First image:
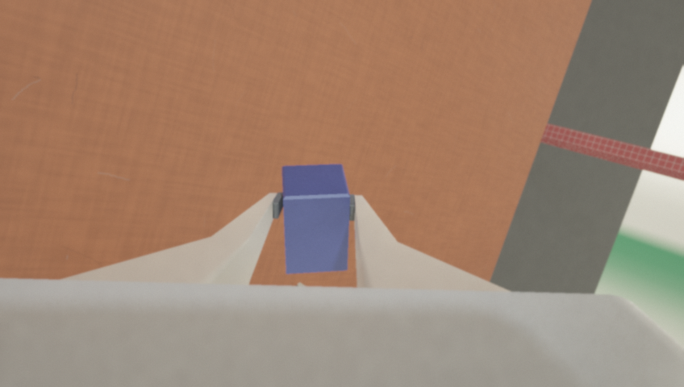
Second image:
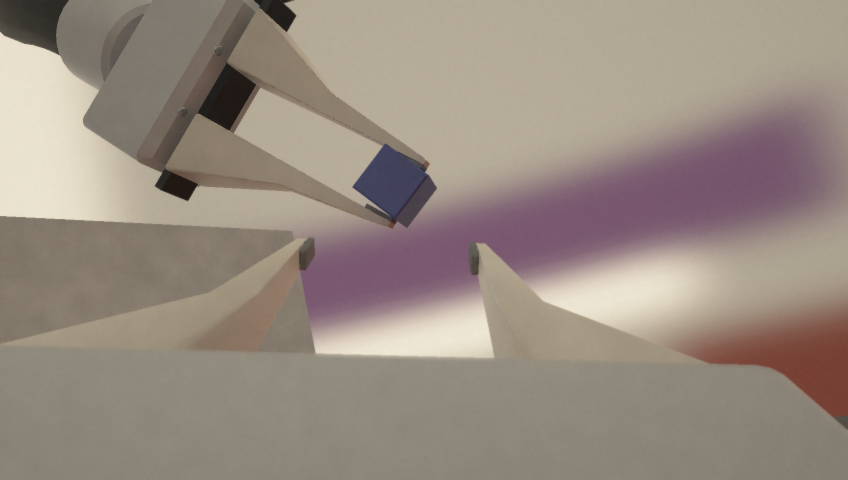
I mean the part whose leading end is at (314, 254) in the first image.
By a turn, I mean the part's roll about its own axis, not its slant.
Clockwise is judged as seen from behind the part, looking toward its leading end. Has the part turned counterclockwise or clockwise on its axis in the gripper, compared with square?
Counterclockwise

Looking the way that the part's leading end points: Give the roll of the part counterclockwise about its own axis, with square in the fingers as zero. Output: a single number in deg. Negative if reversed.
7.5

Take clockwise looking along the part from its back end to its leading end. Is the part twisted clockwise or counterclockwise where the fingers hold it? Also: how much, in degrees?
7.5° counterclockwise

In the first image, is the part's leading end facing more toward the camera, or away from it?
Away
